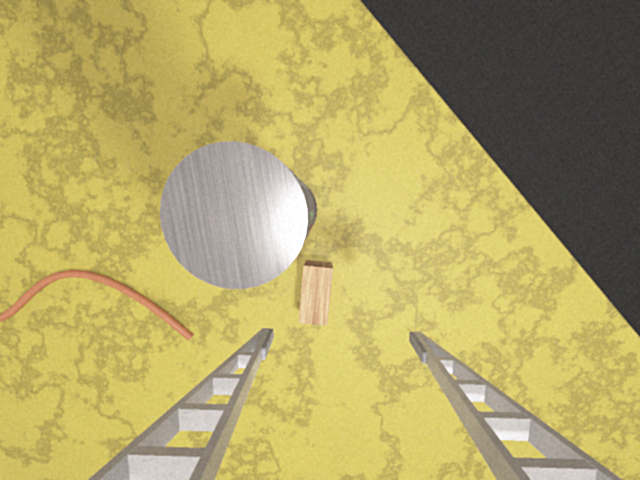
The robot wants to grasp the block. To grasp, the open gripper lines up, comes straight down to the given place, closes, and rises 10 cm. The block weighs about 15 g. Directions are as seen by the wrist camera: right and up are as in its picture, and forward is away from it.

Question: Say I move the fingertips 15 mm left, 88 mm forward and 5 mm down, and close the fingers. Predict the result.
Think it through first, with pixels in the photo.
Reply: Open fingertips: (274, 302) and (358, 304)
Their height above the table: 6 mm
Way in: clear.
The fingers overlap it by 17 mm from their tips.
Width at the pads: 23 mm
Once gripped, the pads press on it head-on.
Weight: about 15 g
Center of mass: (316, 291), 13 mm horizontally from the middle of where it's gripped
The pads can hold that.
Answer: It's held firmly, and lifts cleanly.
